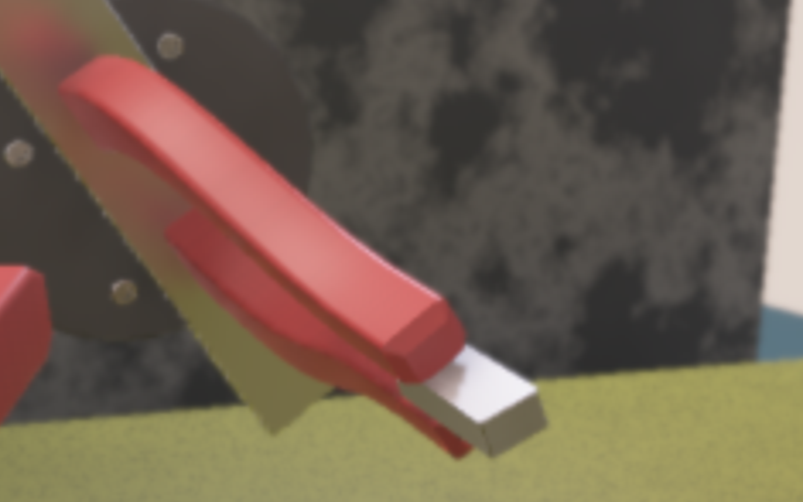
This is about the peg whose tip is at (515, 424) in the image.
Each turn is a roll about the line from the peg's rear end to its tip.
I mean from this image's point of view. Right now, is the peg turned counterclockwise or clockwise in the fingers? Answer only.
clockwise

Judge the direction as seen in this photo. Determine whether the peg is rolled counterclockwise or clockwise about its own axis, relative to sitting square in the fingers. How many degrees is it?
13° clockwise

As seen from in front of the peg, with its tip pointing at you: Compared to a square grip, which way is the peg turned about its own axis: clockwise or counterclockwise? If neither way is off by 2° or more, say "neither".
clockwise

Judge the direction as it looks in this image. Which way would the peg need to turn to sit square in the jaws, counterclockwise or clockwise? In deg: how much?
13° counterclockwise
